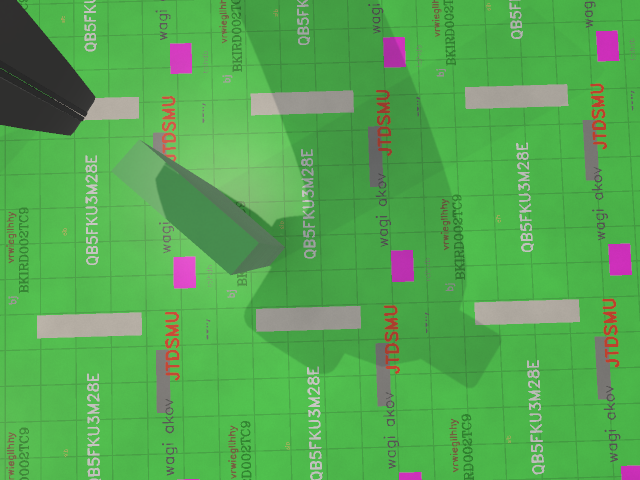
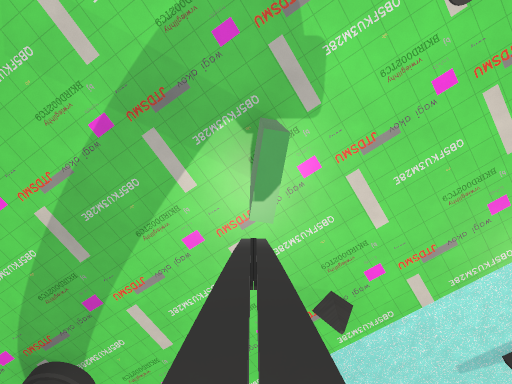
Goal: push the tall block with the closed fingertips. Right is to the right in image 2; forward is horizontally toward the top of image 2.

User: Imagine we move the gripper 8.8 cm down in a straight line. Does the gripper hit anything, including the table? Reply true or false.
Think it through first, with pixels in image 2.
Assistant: Path of the gripper's tip: [253, 241] to [253, 193]
Height above the table: 15.4 cm to 6.7 cm
After 4.2 cm, a finger hits the tall block at [255, 210].
Answer: true
